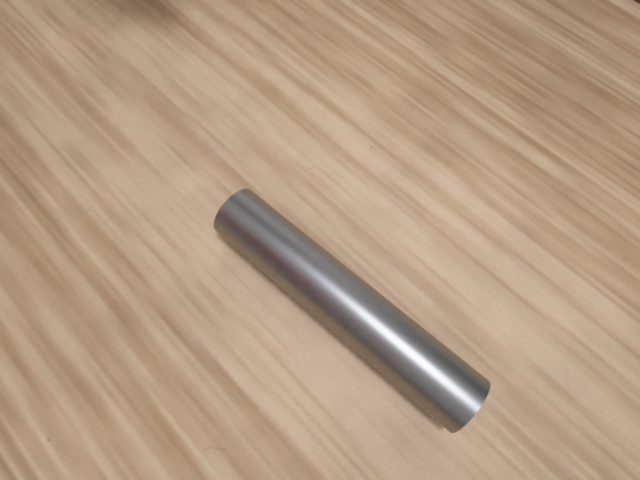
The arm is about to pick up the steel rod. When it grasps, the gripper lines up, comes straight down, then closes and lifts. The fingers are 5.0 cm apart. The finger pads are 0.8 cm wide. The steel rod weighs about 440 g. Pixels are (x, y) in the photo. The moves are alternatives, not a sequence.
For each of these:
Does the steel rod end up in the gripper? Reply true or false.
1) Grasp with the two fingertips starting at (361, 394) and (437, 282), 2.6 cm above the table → false
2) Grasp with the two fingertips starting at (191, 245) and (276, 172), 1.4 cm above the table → false
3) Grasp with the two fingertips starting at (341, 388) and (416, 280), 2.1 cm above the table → false
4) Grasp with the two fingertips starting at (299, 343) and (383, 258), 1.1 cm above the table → true
